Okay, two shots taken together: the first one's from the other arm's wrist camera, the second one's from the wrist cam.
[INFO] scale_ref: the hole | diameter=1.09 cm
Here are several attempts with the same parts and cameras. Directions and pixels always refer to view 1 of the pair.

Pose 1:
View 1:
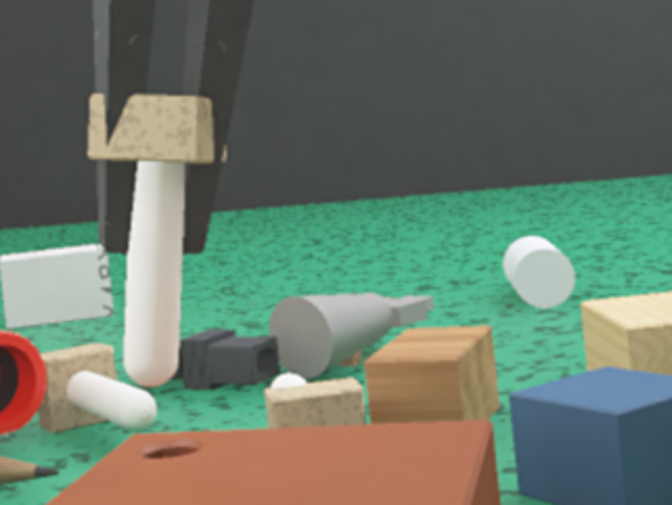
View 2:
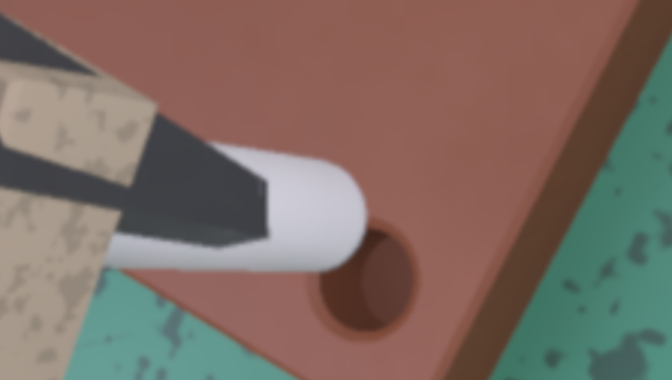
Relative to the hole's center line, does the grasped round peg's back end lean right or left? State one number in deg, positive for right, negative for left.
8
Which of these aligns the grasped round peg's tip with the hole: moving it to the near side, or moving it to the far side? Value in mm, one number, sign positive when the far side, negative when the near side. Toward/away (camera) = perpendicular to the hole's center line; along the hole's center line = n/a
6
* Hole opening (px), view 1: (170, 448)
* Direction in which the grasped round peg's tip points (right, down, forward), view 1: [-0.04, 1.00, -0.02]

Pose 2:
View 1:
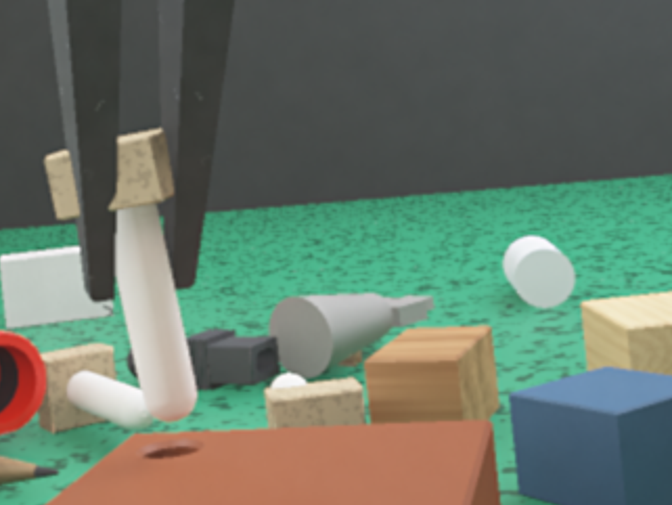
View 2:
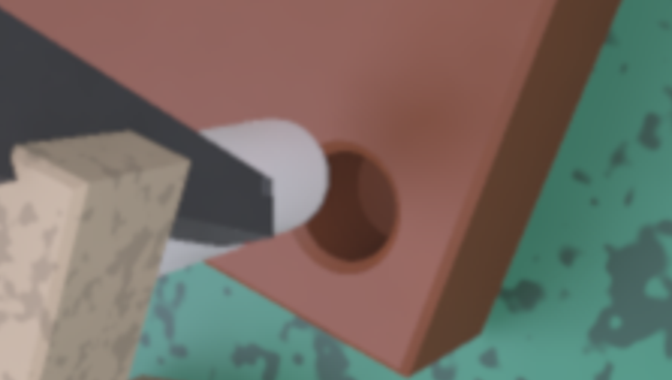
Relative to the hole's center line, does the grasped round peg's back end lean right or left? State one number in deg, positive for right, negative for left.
-6
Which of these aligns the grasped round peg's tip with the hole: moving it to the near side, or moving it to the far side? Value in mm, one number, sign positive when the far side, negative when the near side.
4
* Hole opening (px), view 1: (170, 448)
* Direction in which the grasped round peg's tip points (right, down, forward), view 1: [0.21, 0.98, 0.06]
